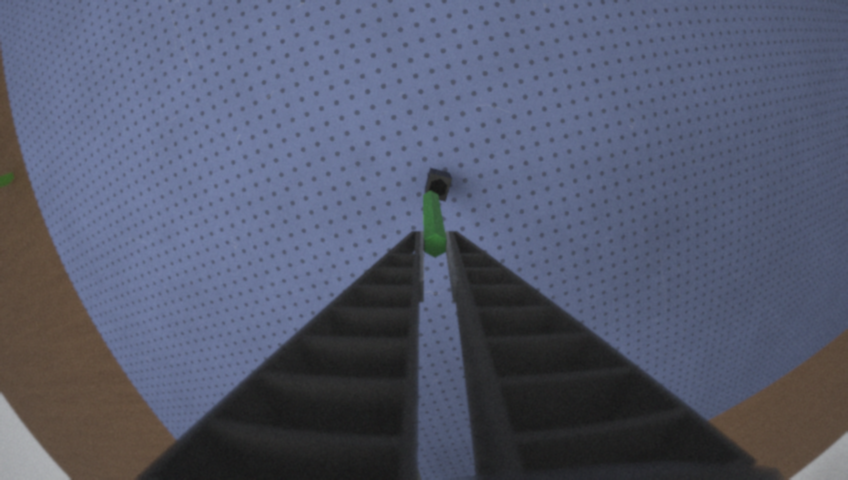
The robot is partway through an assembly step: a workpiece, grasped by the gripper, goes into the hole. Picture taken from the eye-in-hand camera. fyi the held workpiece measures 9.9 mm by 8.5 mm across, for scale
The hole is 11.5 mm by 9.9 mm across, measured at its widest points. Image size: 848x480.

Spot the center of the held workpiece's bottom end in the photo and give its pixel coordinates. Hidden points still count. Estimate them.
x=430, y=199
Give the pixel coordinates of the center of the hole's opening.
x=438, y=187
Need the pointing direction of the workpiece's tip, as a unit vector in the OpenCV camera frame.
[0.00, -0.34, 0.94]
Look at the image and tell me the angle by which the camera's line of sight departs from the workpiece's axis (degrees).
13 degrees
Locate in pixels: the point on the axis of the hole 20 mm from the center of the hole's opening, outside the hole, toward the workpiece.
x=439, y=196
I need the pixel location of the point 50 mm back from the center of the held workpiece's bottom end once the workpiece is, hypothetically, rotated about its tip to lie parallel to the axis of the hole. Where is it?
x=432, y=227
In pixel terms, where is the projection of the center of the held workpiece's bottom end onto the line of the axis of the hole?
x=439, y=191
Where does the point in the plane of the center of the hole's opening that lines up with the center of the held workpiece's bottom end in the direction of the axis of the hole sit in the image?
x=430, y=194
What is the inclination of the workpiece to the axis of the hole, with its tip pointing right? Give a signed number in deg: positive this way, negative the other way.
0
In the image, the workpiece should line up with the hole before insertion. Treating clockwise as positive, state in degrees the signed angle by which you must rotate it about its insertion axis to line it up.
+14°
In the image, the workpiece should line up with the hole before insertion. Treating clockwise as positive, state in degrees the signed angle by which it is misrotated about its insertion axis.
-14°
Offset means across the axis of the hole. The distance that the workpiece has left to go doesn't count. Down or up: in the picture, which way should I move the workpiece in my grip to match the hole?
up
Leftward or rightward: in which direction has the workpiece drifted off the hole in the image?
Leftward
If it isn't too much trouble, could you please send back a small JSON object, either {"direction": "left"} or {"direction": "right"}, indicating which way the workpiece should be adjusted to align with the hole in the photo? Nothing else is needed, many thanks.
{"direction": "right"}
